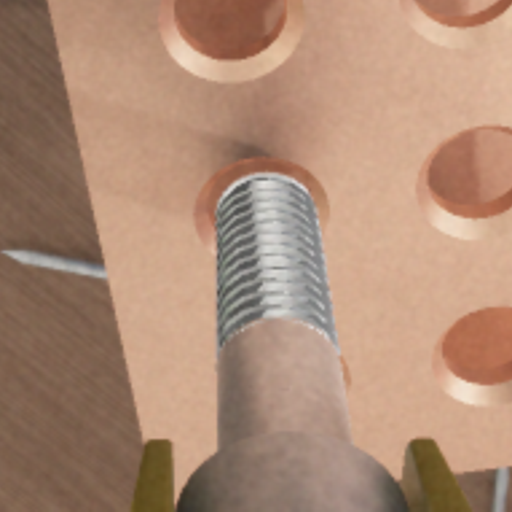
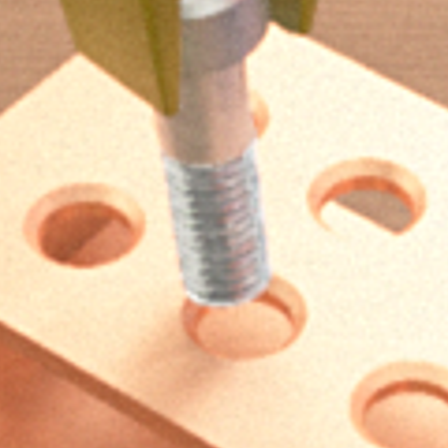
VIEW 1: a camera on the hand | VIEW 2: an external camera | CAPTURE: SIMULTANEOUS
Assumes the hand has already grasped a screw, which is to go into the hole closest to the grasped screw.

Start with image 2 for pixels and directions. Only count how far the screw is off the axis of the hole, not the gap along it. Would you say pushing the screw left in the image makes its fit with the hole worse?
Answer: Yes
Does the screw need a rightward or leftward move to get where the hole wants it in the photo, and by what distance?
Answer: Rightward, 2.2 mm
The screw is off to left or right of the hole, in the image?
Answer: Left
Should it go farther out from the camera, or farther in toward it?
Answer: Farther in toward the camera, 2.4 mm.
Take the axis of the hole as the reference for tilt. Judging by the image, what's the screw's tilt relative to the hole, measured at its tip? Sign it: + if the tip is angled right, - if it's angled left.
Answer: 5°
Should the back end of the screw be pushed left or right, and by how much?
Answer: Right, 5°
